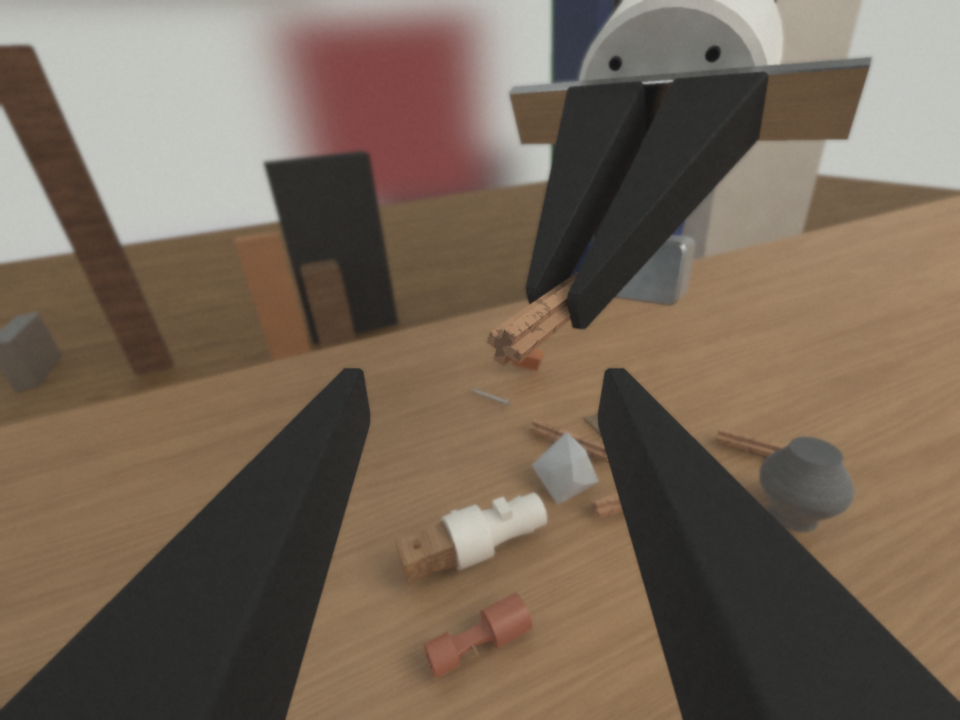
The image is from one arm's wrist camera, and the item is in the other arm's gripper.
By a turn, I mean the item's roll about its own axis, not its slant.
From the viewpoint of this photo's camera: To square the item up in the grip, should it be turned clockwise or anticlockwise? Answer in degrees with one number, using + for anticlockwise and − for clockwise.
23

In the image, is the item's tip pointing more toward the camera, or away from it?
Toward

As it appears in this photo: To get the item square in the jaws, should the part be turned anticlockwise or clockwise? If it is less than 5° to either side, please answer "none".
Anticlockwise

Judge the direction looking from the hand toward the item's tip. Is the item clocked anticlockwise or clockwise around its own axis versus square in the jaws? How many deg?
23° anticlockwise

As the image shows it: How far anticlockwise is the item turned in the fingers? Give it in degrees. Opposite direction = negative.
-23
